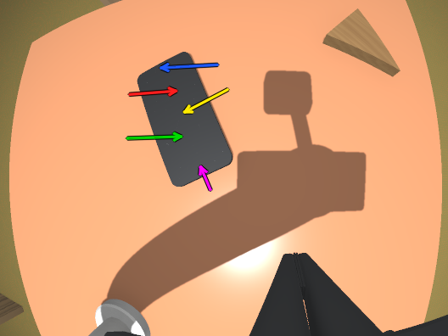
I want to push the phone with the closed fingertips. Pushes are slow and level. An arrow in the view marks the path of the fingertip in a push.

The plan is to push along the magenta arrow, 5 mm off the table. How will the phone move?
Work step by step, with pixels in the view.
The push goes from (210, 189) to (200, 166).
In the view, it goes mostly up.
The center of mass is at (180, 114).
The push's line passes through the center of mass.
Pushing up, through the center of mass, slides it with almost no turn.
Answer: It slides along with almost no turn.
